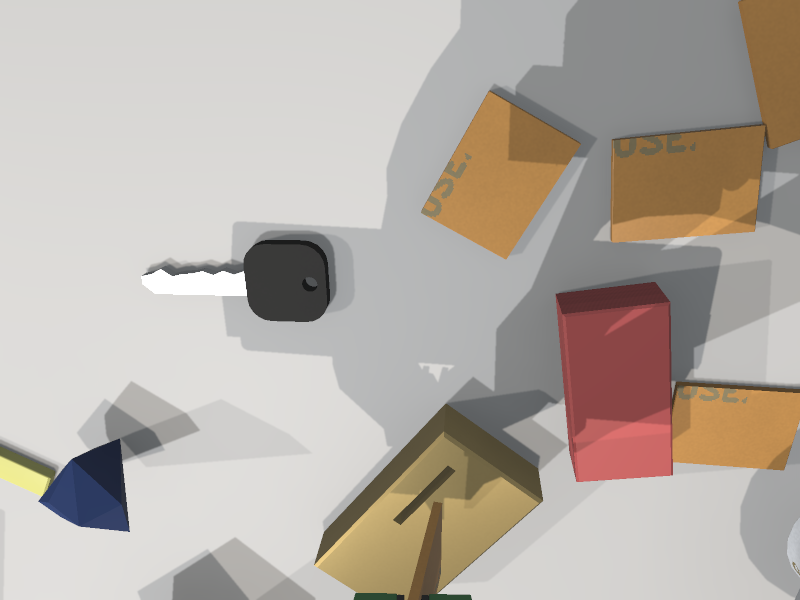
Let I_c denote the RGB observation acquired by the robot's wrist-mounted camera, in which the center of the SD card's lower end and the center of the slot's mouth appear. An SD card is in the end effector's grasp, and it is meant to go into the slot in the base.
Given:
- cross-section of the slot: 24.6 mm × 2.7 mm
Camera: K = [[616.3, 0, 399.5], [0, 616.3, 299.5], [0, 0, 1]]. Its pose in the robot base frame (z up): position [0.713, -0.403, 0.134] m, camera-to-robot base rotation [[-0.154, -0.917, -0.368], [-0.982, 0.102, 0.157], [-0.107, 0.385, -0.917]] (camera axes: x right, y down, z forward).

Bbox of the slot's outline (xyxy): [392, 465, 455, 525]

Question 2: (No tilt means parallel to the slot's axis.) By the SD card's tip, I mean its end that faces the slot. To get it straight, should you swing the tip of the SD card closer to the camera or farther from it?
farther

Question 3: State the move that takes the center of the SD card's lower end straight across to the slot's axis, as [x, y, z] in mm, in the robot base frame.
[0.8, 4.5, 0.0]

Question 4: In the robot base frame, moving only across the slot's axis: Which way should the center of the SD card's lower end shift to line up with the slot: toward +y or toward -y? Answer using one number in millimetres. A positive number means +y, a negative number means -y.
4.5

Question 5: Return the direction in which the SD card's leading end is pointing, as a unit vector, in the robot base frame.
[0.04, -0.14, -0.99]

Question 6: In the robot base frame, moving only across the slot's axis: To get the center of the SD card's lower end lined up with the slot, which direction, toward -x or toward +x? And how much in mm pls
+x, 0.8 mm
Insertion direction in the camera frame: [0.11, -0.39, 0.92]
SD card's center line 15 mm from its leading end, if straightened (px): x=434, y=587

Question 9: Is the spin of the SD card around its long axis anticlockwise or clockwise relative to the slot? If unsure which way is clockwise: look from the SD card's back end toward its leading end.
Anticlockwise

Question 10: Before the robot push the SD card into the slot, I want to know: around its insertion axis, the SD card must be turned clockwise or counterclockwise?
Clockwise
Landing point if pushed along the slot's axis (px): x=440, y=497
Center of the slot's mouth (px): x=423, y=496
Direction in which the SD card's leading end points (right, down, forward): [0.24, -0.44, 0.87]
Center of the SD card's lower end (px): x=437, y=537

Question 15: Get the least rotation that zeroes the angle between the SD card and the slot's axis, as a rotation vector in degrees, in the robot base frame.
[8, 3, 0]
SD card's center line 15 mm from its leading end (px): x=425, y=588

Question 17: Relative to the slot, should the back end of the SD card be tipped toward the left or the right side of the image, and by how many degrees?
Toward the right side, 7.5 degrees

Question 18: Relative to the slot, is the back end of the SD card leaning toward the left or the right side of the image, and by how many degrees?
Toward the left side, 7.5 degrees
